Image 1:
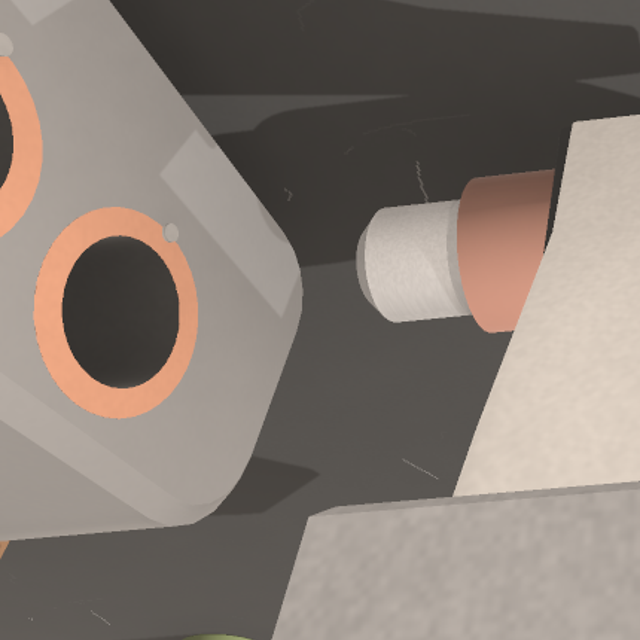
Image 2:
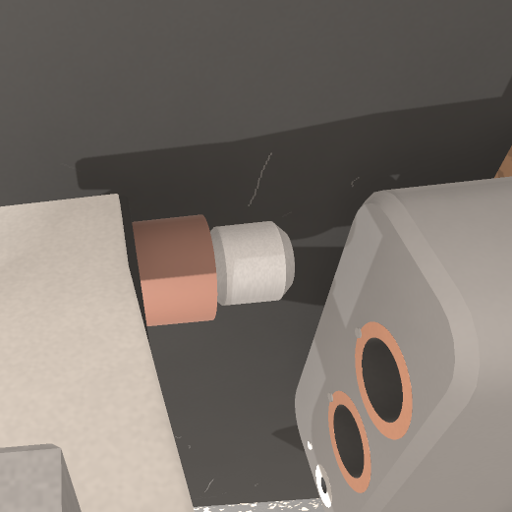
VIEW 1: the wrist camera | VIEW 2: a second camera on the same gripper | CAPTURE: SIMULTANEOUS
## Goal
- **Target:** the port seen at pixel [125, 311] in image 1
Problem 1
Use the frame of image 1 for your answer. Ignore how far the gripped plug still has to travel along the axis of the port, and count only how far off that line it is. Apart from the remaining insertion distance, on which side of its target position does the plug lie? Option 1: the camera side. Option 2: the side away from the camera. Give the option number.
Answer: 2
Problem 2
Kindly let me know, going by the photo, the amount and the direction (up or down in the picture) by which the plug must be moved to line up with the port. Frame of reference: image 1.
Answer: Down, 2 mm
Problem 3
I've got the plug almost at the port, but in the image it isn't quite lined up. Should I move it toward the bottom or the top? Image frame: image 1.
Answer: bottom
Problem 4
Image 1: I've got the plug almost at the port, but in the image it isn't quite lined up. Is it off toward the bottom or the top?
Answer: top
